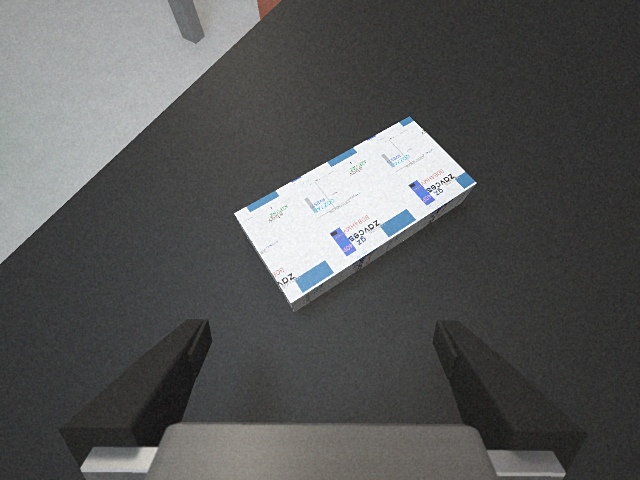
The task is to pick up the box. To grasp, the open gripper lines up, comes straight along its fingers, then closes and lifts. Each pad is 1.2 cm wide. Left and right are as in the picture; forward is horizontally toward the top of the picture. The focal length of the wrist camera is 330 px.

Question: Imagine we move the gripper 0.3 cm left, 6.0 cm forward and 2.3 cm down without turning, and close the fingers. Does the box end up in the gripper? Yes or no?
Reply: No
